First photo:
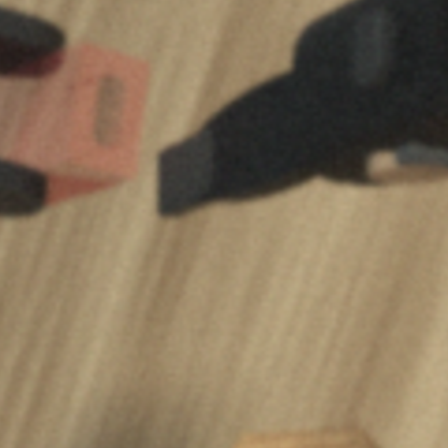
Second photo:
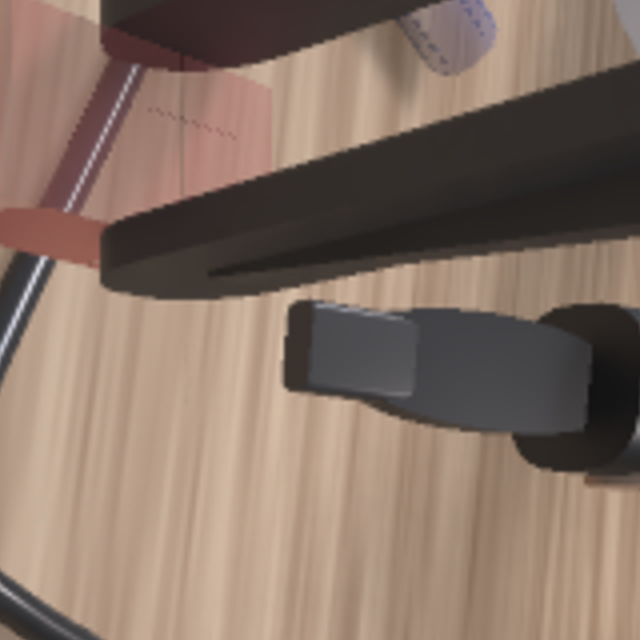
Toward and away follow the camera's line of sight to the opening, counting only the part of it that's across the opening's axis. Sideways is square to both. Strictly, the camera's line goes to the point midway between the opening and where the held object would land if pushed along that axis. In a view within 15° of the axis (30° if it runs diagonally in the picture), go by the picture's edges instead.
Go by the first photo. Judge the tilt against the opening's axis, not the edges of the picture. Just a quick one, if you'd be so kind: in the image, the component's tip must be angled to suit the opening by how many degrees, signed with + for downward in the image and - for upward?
-4°

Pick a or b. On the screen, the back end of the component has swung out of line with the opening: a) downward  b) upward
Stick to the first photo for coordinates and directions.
b

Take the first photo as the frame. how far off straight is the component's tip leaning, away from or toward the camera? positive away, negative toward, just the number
+7°

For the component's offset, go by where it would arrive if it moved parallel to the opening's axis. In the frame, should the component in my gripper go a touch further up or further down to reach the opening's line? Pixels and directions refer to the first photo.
up

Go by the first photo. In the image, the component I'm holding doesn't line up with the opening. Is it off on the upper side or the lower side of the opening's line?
lower

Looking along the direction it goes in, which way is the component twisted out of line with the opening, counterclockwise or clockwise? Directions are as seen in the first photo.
It's twisted 6° counterclockwise out of line.

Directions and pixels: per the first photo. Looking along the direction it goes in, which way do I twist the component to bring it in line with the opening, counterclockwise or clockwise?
Twist it 6° clockwise.

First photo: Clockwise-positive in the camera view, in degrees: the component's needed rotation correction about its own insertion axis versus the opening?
6°

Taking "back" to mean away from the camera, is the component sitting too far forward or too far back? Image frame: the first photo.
too far forward

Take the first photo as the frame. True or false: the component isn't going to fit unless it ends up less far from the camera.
False
